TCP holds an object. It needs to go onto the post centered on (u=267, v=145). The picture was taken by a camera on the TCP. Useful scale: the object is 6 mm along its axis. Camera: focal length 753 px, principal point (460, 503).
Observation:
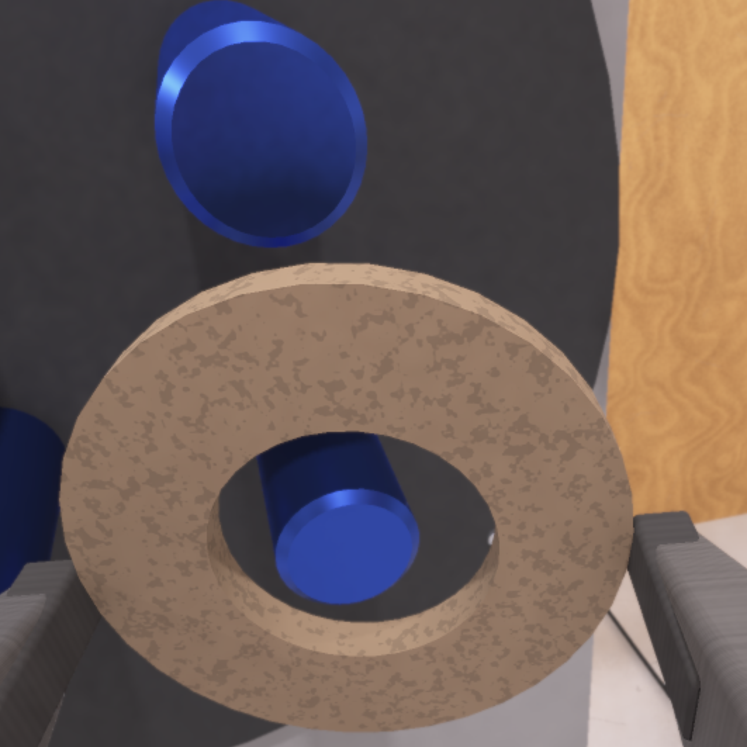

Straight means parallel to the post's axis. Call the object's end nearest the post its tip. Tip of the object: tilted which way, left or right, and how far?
15.0° to the right
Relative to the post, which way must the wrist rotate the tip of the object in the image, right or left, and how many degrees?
Left, 15.0 degrees
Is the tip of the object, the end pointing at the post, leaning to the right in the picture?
Yes
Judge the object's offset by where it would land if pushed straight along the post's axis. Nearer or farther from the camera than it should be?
farther
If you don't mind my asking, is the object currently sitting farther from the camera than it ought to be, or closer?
farther
